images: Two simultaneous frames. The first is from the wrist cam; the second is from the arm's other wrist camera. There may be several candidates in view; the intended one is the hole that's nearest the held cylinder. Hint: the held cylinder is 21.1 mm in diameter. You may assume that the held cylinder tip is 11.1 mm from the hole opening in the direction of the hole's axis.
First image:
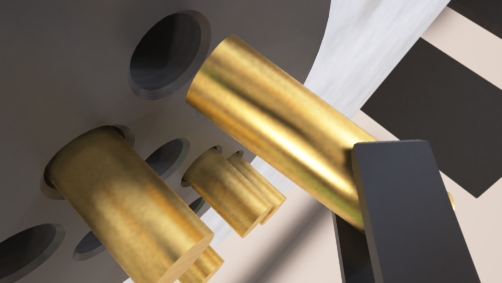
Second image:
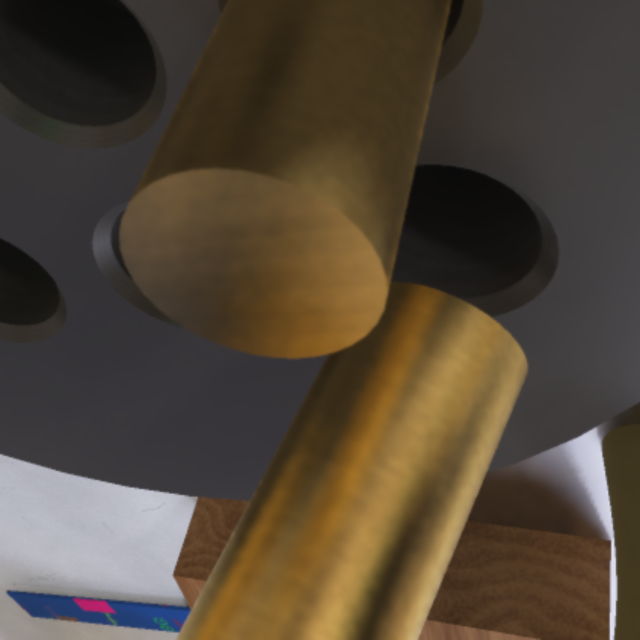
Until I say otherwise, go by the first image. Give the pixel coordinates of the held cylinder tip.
[211, 70]

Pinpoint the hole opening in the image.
[173, 58]

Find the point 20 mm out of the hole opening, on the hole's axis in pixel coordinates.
[225, 104]

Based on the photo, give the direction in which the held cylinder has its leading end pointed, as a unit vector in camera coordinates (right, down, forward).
[-0.81, -0.59, 0.00]

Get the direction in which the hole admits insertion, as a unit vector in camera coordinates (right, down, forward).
[-0.72, -0.64, 0.27]

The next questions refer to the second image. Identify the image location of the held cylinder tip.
[438, 339]

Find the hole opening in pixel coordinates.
[440, 246]

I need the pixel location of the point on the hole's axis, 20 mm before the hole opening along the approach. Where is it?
[417, 377]

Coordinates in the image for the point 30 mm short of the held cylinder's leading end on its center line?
[329, 570]

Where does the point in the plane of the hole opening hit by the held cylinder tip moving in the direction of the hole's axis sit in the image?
[450, 270]

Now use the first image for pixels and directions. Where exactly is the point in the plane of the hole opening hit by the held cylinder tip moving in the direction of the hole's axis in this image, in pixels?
[182, 45]

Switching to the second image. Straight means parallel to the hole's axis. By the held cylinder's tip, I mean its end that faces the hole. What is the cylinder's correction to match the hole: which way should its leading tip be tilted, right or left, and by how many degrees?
Left, 14 degrees

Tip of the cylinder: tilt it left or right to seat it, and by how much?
Left by 14°

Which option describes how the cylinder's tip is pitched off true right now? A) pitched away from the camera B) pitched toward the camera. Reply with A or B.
B

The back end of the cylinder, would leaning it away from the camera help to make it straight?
No

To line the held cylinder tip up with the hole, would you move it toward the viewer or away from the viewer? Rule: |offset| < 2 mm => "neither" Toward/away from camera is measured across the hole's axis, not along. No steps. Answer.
toward
